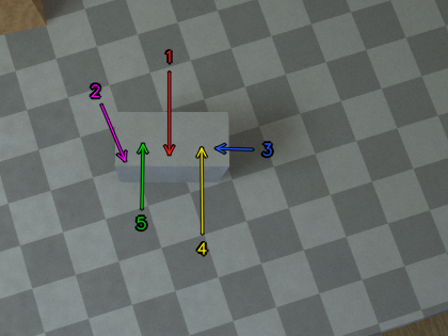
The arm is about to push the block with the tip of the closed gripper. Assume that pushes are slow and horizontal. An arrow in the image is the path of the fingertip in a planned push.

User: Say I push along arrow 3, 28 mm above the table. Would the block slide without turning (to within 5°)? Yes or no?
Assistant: Yes
